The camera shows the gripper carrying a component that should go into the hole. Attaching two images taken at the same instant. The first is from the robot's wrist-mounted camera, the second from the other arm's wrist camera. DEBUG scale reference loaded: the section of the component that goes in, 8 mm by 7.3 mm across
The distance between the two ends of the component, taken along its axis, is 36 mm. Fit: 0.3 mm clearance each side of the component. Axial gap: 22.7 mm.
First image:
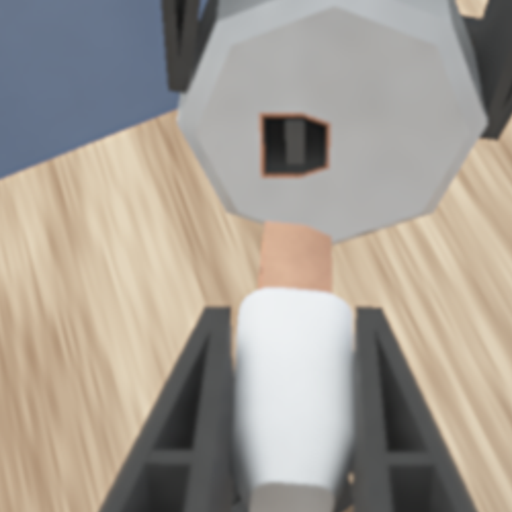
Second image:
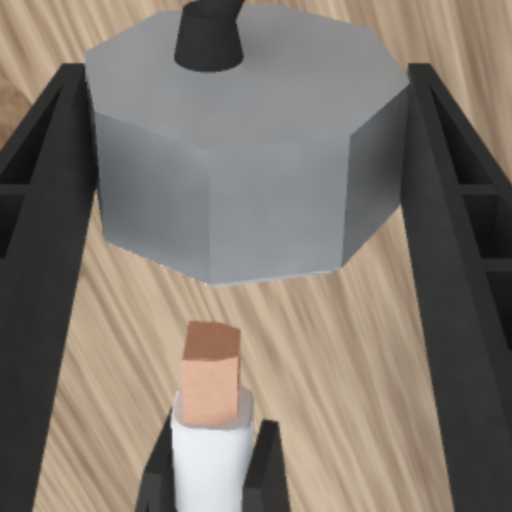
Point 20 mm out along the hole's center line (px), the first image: [293, 247]

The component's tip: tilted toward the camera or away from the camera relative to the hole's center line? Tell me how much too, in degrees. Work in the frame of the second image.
0°
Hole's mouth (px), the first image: [295, 145]
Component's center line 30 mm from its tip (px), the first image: [292, 456]
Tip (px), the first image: [295, 252]
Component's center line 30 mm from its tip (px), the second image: [214, 493]
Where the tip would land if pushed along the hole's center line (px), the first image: [296, 136]

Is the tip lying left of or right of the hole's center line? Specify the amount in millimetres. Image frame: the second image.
Left, 0.1 mm
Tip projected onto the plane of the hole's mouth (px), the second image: [210, 199]
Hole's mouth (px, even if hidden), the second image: [210, 193]

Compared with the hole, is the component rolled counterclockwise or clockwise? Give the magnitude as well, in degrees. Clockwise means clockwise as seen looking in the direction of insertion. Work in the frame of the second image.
Clockwise, 6°

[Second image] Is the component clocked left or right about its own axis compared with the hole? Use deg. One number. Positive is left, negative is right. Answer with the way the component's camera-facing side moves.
-6

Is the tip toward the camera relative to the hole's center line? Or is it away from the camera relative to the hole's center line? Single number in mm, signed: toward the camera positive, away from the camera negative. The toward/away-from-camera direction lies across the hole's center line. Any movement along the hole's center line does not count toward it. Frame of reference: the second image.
1.4

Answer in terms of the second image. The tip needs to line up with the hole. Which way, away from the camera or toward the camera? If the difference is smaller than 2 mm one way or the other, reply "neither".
neither
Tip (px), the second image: [212, 340]
